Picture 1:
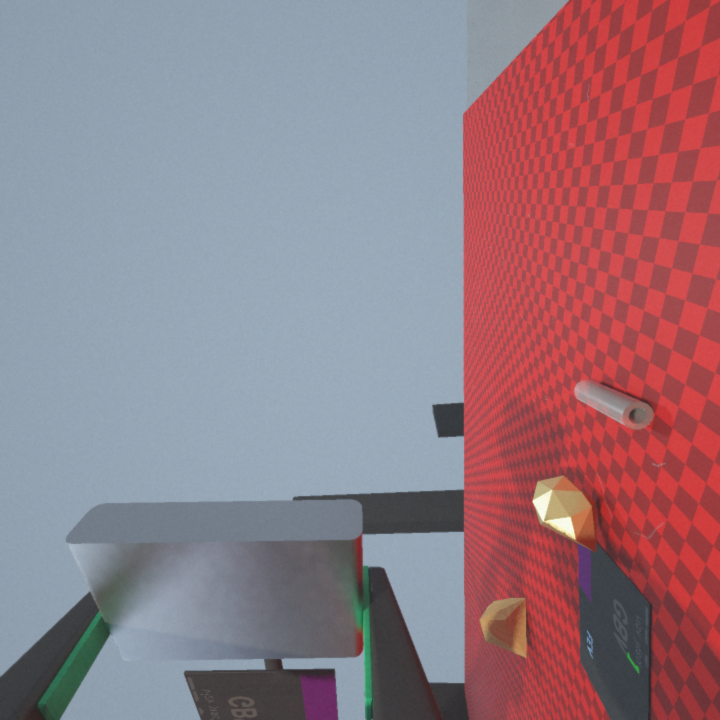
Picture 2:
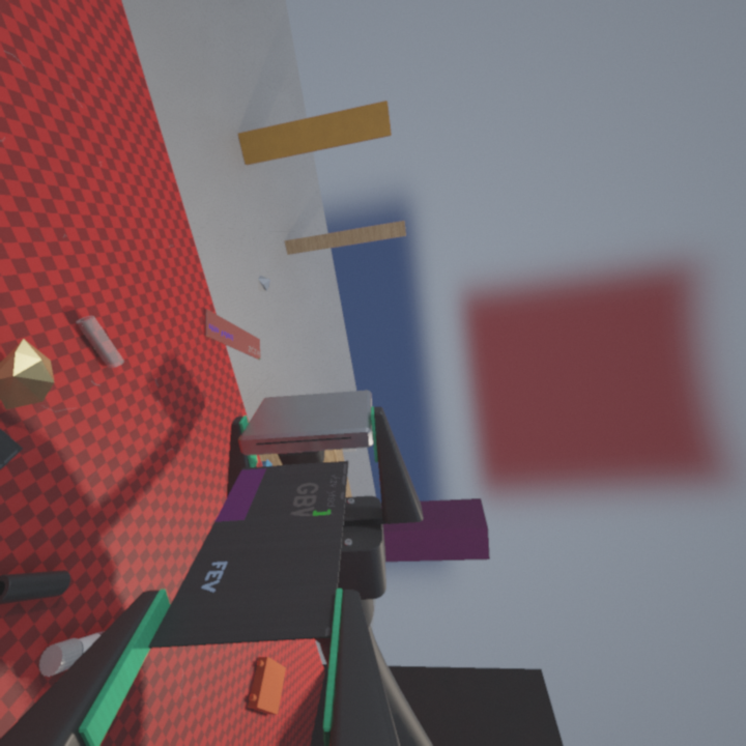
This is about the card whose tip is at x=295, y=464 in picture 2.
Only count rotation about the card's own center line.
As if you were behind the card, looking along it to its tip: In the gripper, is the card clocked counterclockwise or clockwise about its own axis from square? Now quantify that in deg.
5° counterclockwise

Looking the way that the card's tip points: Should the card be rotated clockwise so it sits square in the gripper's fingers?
Yes

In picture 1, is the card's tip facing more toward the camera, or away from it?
Toward

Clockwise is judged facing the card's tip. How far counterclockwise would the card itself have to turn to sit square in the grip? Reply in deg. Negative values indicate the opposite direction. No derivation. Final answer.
+5

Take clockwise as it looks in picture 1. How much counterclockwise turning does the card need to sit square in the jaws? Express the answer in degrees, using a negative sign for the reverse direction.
+5
